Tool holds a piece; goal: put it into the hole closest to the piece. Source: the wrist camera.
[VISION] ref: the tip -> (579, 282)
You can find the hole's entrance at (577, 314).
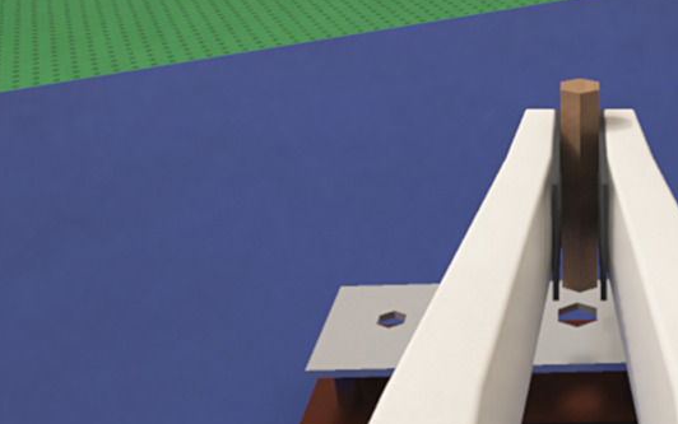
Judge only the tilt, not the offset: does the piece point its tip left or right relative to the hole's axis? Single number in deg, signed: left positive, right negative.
1.7
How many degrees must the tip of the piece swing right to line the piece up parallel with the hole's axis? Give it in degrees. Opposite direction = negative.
1.7
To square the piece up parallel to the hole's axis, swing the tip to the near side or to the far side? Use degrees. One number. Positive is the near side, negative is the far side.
-0.5
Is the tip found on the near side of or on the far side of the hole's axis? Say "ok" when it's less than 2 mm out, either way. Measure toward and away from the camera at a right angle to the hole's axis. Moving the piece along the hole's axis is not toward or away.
Near side
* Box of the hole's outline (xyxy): [557, 302, 597, 326]
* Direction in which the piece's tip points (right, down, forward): [0.00, 0.93, 0.38]
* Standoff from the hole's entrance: 9.5 mm
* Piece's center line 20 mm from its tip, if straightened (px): (576, 183)
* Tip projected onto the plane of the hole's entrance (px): (581, 326)
